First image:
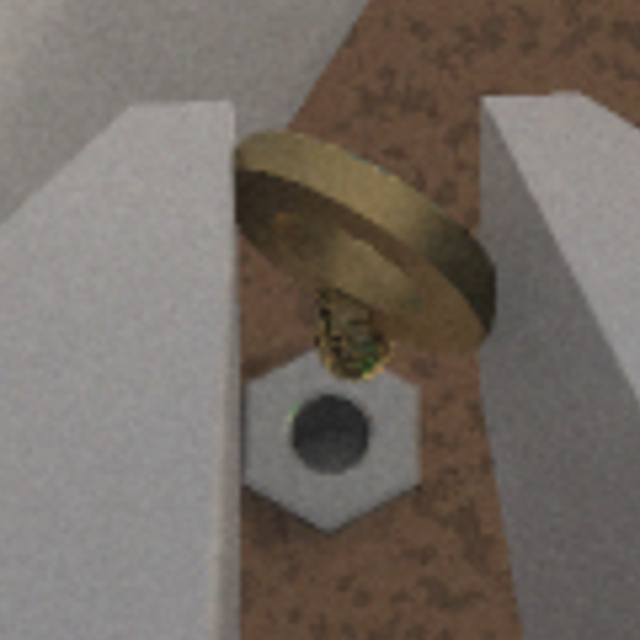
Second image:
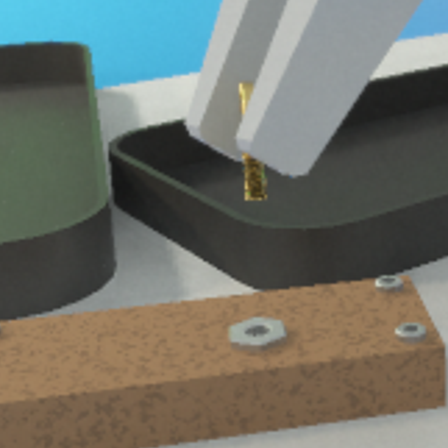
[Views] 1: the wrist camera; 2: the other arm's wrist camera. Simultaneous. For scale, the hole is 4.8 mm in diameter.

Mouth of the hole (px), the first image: (329, 431)
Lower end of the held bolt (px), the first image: (354, 346)
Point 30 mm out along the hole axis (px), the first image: (320, 263)
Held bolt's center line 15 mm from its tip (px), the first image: (361, 245)
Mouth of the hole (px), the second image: (257, 329)
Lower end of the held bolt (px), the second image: (256, 197)
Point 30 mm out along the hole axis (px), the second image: (246, 183)
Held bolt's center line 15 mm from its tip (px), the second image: (249, 121)
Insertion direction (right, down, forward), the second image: [0.03, 0.96, 0.26]
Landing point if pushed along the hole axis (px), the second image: (265, 321)
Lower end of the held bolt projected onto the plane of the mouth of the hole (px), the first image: (356, 480)

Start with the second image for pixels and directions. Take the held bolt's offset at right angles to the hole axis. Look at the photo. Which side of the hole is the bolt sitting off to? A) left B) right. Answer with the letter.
B

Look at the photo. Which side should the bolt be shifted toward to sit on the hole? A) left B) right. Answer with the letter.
A

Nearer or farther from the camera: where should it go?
nearer
